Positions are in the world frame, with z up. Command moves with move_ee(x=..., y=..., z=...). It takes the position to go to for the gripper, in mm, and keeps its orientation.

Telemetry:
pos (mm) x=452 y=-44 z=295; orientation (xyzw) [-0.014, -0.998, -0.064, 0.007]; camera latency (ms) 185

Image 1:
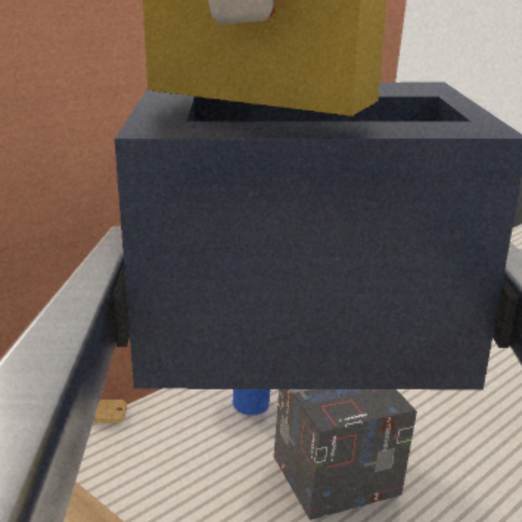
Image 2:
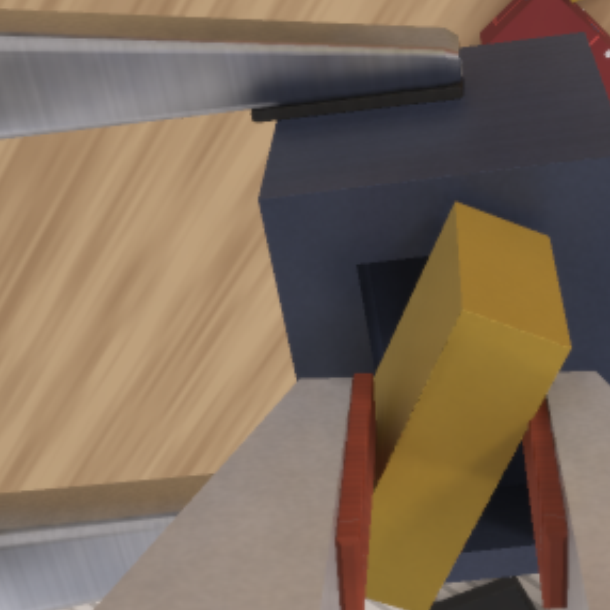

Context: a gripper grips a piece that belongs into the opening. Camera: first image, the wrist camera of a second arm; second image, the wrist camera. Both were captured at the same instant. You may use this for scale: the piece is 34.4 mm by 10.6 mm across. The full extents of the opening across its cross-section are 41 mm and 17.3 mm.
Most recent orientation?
[-0.014, -0.998, -0.064, 0.007]

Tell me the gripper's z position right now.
295
